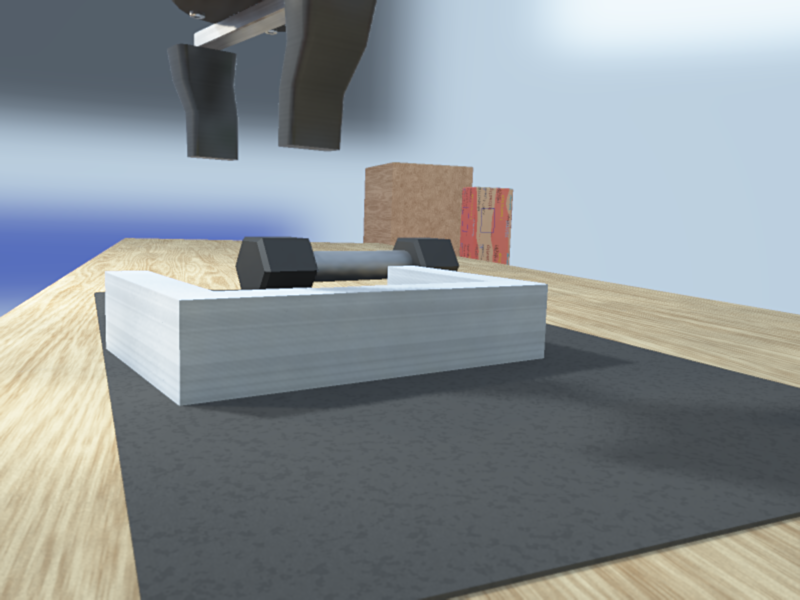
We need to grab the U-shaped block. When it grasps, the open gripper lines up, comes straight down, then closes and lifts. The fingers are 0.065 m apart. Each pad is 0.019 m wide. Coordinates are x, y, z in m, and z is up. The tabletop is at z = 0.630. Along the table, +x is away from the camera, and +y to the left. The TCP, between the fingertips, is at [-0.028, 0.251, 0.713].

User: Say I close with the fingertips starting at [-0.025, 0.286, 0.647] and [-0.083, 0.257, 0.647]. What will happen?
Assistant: A finger hits the U-shaped block on the way in.
